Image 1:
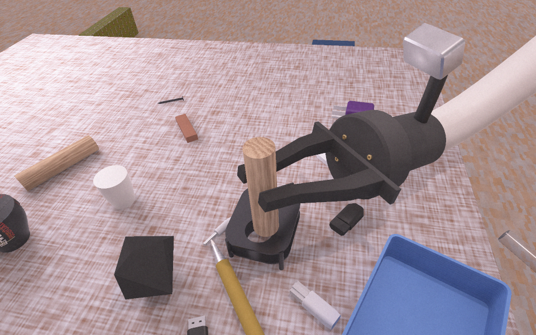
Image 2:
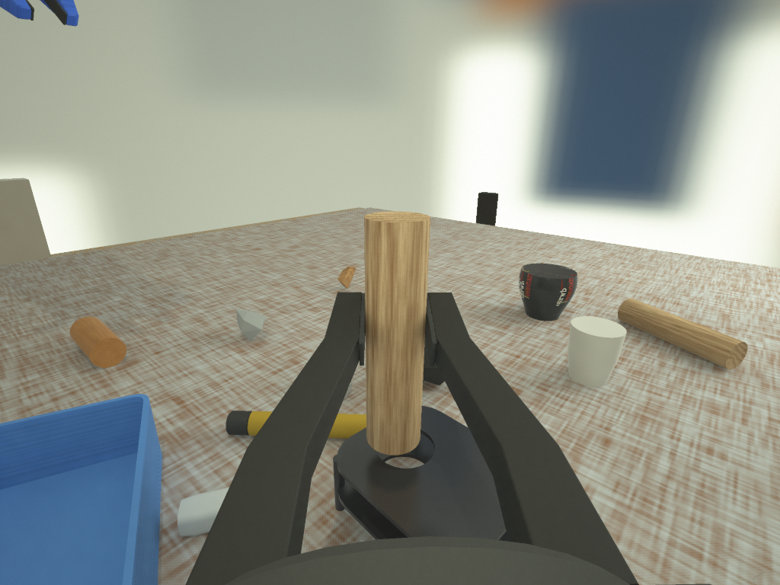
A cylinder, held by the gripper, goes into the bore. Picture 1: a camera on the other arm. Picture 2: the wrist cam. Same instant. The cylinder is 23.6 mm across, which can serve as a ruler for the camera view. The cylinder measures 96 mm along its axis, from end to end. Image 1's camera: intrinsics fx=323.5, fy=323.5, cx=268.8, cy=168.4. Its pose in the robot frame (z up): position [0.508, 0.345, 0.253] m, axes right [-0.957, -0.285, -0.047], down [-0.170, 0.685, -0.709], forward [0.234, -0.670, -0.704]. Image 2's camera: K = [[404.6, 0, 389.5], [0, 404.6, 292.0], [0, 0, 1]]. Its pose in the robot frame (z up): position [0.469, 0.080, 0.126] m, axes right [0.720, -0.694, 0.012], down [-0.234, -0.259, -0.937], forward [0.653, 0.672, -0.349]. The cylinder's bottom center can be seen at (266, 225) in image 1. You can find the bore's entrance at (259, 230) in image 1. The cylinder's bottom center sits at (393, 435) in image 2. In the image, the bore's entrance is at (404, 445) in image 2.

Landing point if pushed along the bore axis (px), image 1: (266, 231)
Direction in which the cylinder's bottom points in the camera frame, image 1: [0.05, 0.71, 0.70]
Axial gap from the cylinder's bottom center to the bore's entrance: 9.7 mm

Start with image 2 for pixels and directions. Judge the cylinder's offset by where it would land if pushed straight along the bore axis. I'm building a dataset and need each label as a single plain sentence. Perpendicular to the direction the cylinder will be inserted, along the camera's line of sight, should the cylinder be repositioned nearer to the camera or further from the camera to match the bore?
It should be repositioned further from the camera.

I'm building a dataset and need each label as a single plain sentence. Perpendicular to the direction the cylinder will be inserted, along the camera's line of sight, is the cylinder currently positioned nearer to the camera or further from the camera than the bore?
It is positioned nearer to the camera.
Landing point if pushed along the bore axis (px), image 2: (393, 453)

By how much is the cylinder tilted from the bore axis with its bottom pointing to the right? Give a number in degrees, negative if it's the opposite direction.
0.0
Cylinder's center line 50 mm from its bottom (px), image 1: (262, 190)
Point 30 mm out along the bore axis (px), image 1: (256, 210)
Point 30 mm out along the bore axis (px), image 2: (406, 389)
